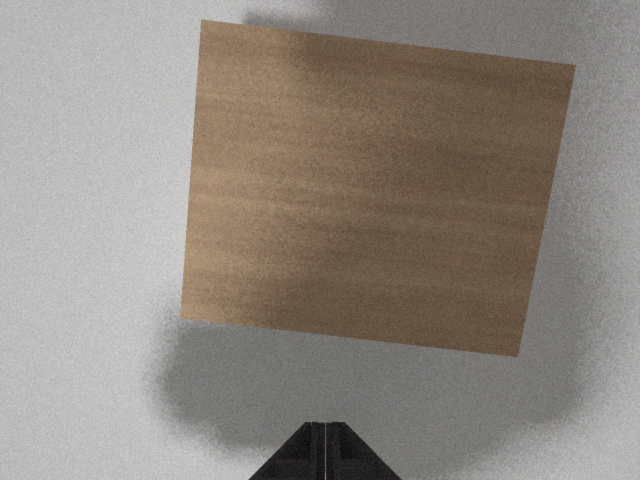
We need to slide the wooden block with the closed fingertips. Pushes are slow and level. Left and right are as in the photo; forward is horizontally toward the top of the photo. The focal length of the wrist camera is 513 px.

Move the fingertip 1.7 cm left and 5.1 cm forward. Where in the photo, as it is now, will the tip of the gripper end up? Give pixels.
(254, 249)

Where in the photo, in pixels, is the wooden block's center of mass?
(361, 189)

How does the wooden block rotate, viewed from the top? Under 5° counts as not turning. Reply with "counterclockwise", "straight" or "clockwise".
clockwise
